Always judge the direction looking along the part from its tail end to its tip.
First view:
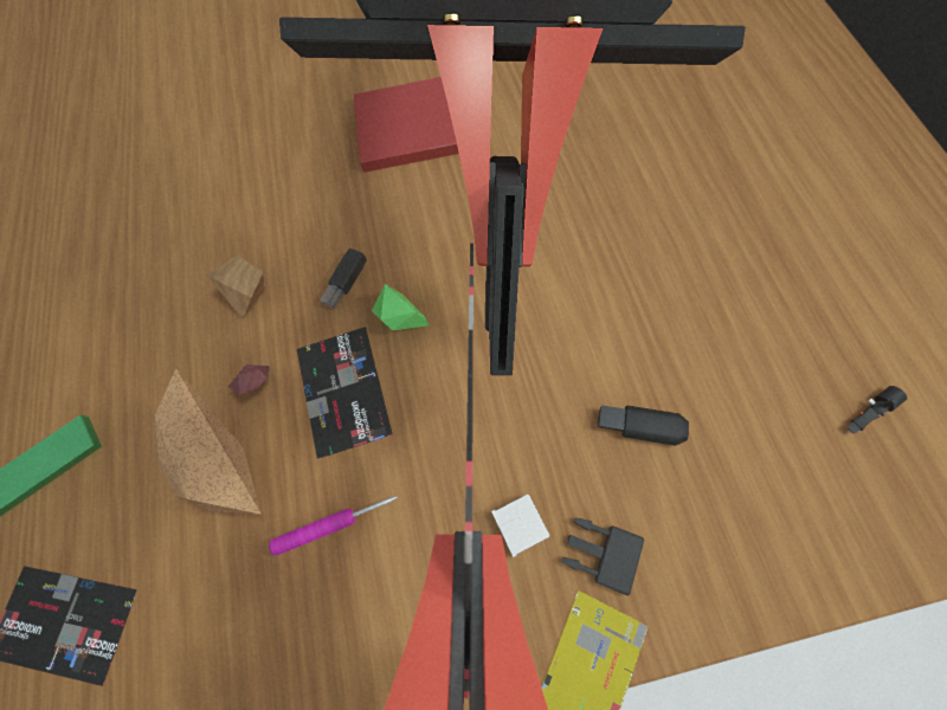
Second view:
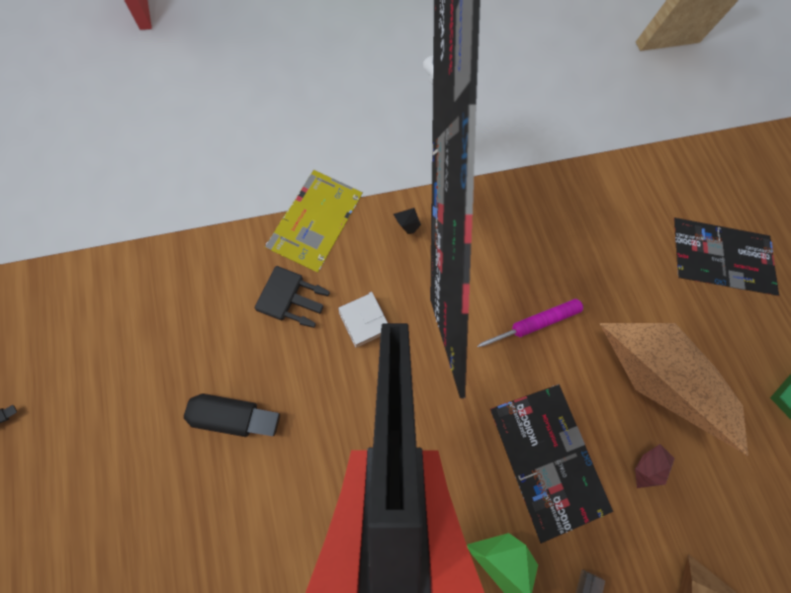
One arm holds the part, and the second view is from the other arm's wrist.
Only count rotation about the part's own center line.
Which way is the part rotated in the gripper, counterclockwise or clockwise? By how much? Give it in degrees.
0°
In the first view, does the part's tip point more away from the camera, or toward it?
away
